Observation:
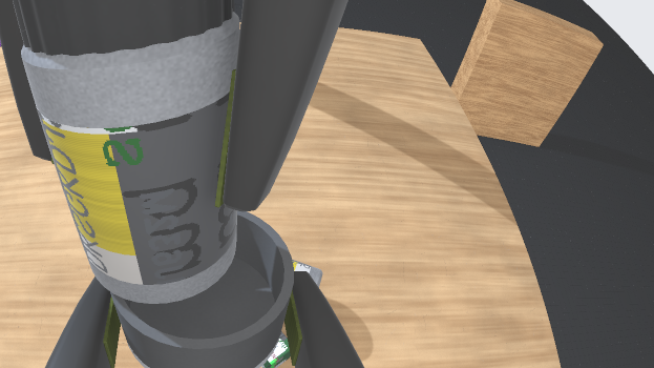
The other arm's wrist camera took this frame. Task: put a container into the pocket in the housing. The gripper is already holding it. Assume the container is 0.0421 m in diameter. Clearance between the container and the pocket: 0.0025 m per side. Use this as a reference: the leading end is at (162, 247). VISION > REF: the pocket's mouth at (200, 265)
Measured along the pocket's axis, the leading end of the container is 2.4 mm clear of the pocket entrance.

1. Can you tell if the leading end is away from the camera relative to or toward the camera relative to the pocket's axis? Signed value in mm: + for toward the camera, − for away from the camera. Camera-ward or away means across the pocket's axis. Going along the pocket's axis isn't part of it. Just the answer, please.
-6.2
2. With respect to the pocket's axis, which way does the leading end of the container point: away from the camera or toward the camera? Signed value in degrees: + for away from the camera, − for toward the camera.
-1
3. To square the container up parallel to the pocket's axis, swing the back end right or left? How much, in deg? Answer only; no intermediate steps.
1° right
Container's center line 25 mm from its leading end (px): (151, 178)
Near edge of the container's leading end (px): (165, 301)
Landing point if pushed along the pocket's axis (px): (163, 252)
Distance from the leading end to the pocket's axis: 12.1 mm
